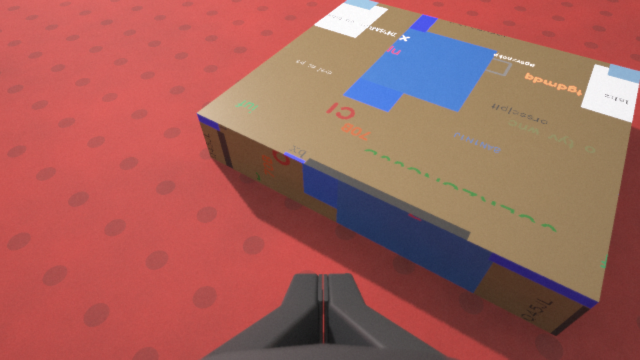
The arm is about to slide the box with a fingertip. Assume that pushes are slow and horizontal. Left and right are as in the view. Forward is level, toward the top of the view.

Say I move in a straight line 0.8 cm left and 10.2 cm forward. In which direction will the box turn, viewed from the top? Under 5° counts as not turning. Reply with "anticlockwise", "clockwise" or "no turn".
clockwise
